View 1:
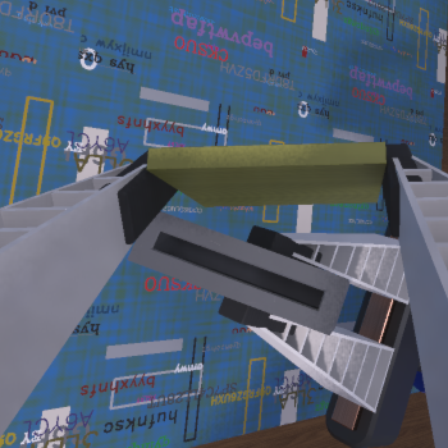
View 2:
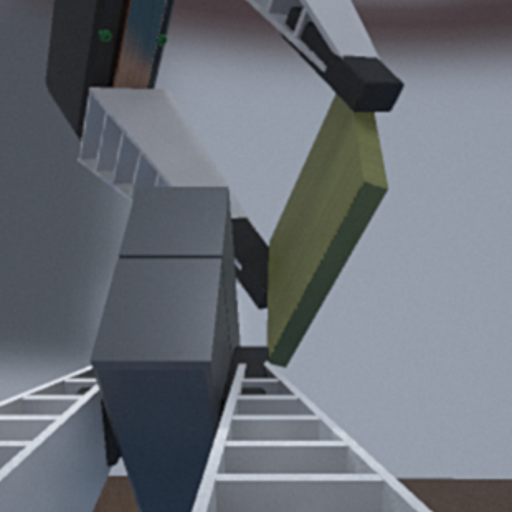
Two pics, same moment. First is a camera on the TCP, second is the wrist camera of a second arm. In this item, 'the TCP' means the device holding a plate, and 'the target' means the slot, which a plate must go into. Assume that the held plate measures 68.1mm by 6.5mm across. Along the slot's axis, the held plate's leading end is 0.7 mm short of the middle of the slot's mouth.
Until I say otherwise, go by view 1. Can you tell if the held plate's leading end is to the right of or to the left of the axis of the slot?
right
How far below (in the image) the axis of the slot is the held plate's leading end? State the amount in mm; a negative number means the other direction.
-28
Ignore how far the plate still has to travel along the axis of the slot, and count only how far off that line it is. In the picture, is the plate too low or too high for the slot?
It's too high in the picture.
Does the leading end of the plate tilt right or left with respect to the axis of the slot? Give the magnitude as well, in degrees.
0°
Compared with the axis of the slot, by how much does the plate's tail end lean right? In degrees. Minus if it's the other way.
0
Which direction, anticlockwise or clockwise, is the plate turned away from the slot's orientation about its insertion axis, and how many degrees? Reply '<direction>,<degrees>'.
anticlockwise,21
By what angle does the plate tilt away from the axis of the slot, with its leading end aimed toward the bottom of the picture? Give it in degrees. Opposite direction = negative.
0
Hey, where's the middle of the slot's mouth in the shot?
(236, 269)
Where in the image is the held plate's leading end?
(291, 197)
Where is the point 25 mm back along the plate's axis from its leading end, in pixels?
(282, 182)
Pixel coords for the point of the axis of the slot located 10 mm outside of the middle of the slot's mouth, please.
(230, 267)
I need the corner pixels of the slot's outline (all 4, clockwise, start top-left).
(159, 231), (324, 291), (317, 309), (152, 248)
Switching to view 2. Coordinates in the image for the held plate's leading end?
(319, 287)
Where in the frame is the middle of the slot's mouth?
(200, 315)
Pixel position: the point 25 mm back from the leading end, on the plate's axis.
(316, 230)
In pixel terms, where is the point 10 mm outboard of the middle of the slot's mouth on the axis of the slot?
(203, 291)
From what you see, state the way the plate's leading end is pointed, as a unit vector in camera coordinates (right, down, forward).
[0.00, 0.74, -0.68]
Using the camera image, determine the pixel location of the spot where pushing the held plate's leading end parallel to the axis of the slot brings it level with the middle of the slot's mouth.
(319, 289)
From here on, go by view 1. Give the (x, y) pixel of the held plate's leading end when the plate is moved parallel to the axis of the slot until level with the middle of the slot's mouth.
(291, 197)
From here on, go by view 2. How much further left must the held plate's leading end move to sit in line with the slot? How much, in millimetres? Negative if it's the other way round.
32
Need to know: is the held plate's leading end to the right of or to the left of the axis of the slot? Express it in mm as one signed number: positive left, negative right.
-32
